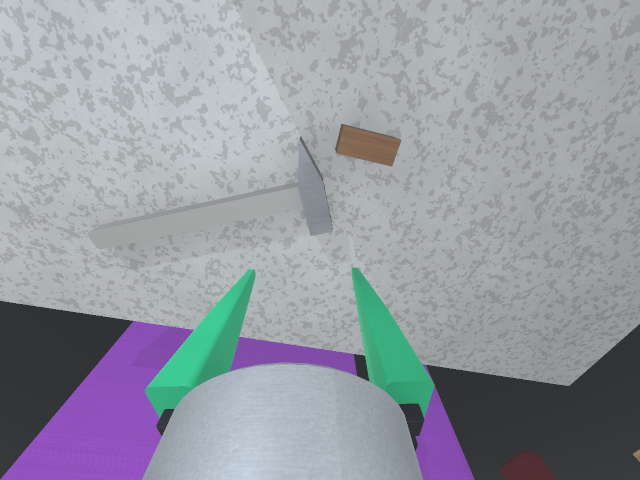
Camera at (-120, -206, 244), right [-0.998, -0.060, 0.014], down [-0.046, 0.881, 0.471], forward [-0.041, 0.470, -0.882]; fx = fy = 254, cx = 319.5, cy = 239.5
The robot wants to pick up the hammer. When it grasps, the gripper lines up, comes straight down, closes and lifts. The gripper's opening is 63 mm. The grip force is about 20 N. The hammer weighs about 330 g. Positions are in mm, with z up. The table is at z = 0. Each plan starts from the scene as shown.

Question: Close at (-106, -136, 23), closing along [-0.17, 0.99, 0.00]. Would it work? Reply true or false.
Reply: false

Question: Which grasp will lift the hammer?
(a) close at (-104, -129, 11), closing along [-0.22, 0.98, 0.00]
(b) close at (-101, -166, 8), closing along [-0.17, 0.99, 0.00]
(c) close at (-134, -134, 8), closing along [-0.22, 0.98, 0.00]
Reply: (a)

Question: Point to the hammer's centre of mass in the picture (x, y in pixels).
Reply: (296, 198)
